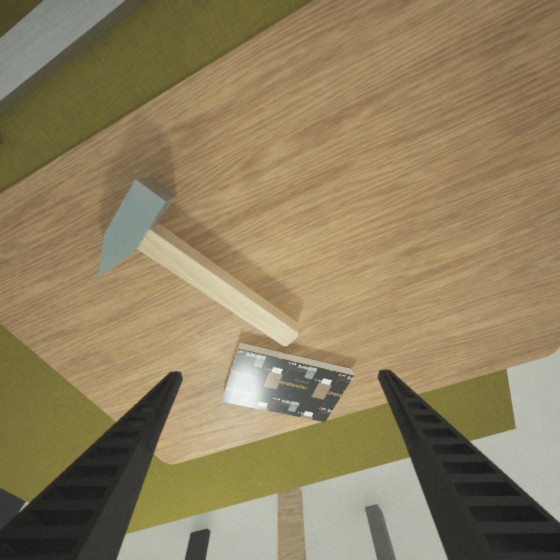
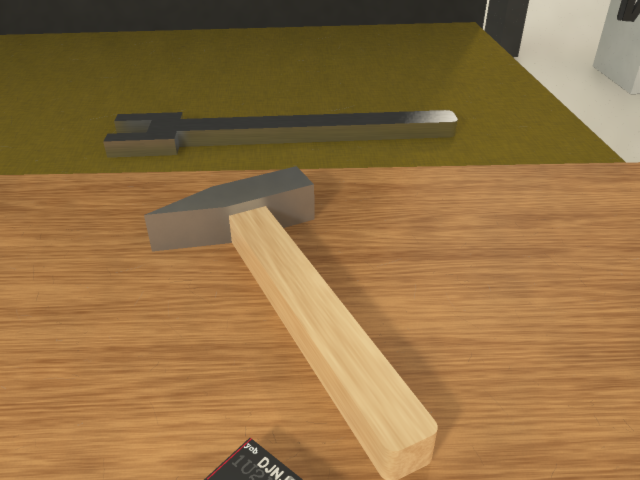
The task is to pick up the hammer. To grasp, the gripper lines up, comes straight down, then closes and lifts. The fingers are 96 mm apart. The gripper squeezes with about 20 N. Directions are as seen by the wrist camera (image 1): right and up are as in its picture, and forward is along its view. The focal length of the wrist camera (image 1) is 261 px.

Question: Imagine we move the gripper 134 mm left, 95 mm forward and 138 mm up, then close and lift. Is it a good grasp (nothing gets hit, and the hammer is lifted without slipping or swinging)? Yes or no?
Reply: No

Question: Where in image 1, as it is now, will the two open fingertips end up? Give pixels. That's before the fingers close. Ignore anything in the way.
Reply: [66, 173] and [179, 172]

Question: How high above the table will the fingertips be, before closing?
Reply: 9 mm

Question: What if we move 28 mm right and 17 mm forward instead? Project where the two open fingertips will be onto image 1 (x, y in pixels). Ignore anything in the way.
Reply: [244, 364] and [417, 362]

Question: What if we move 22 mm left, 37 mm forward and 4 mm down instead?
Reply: [170, 360] and [321, 359]

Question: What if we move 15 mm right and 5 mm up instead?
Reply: [213, 366] and [409, 364]

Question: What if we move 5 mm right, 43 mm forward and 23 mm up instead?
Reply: [214, 316] and [361, 315]
